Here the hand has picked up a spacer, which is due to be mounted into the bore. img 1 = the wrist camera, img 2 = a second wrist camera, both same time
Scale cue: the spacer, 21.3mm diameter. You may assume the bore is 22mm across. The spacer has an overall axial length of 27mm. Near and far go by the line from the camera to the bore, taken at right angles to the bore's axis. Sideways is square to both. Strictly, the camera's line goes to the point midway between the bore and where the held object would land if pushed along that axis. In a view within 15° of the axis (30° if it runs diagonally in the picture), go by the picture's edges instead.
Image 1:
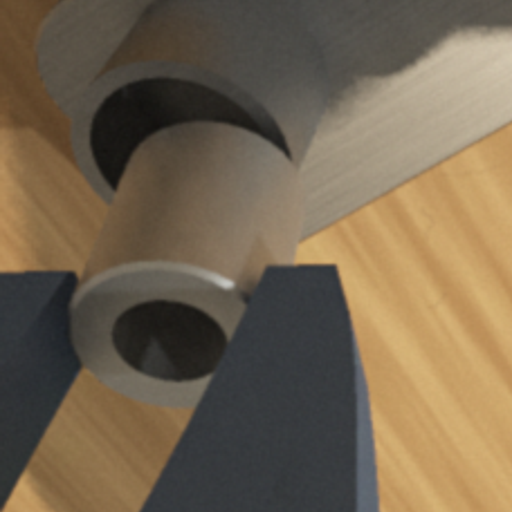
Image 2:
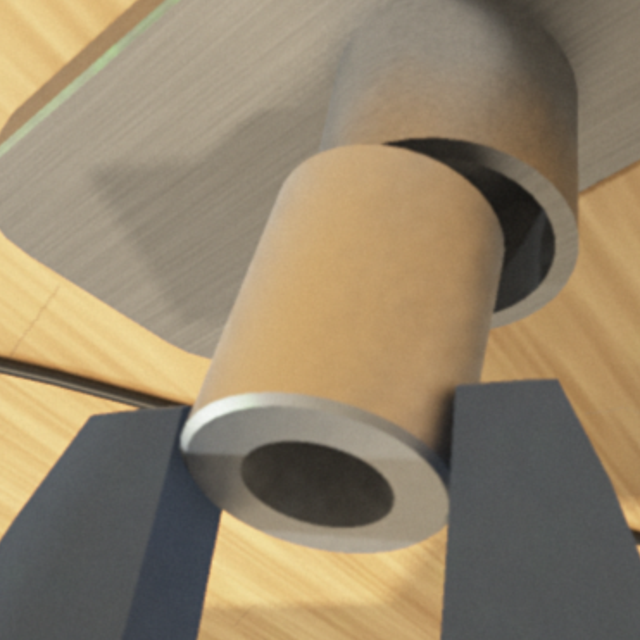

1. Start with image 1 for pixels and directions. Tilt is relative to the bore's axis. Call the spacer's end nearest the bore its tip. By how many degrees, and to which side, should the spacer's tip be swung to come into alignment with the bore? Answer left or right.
5 degrees, right

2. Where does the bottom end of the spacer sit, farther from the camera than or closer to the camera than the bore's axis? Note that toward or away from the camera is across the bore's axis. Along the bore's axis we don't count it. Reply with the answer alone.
farther

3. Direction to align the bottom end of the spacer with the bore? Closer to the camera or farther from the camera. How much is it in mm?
closer, 1.1 mm

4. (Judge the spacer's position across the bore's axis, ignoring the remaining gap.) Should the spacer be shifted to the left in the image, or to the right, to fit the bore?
It should be shifted to the left.
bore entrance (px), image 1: [183, 156]
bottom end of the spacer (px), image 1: [216, 194]
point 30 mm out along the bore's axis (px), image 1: [97, 306]
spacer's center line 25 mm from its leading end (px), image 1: [175, 327]
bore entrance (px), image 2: [441, 245]
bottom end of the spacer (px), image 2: [389, 237]
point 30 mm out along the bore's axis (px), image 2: [412, 520]
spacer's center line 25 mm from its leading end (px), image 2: [325, 461]
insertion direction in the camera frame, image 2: [0.04, -0.80, 0.60]
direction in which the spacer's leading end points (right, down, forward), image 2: [0.13, -0.77, 0.62]
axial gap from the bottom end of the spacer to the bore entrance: 2.6 mm
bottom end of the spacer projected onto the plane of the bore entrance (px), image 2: [392, 217]
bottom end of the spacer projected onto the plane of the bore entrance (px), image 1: [222, 183]

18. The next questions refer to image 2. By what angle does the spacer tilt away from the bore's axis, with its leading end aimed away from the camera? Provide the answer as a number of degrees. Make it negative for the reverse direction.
1

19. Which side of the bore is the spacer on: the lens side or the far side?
the lens side
